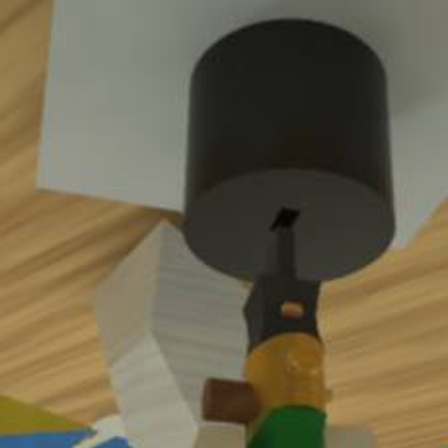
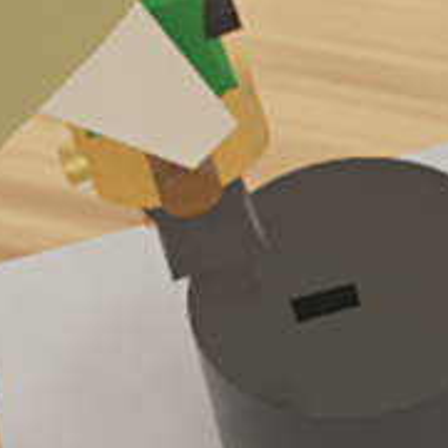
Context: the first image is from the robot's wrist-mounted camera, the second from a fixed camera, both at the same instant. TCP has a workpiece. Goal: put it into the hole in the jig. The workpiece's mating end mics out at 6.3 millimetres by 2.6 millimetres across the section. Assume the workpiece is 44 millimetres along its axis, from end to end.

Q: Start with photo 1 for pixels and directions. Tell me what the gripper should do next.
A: Tilt the workpiece's rear end 5 deg further from the camera, pivoting on its tip. Move the workpiece 0.1 cm to the right and 1.0 cm further from the camera. Then push it straight in.
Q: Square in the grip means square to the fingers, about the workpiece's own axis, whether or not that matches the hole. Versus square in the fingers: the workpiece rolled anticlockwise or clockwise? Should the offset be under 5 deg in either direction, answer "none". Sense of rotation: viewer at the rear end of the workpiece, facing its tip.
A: Clockwise
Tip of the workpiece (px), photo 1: [279, 239]
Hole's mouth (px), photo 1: [285, 220]
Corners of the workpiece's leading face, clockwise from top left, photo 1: [277, 225], [294, 228], [282, 253], [265, 250]
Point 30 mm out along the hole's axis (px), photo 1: [285, 389]
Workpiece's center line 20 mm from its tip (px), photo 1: [282, 356]
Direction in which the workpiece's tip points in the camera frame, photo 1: [0.00, -0.89, 0.46]
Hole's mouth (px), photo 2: [325, 302]
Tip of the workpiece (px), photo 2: [232, 294]
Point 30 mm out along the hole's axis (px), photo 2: [287, 107]
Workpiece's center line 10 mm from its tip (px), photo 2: [209, 232]
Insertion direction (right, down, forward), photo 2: [0.08, 0.63, 0.77]
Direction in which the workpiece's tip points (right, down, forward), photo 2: [0.15, 0.60, 0.78]
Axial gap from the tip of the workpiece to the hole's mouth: 1.0 cm
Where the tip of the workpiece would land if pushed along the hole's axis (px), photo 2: [247, 354]
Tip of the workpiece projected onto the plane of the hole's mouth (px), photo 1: [279, 183]
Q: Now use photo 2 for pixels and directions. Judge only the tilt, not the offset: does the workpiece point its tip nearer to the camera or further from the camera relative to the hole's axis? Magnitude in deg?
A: 1 deg further
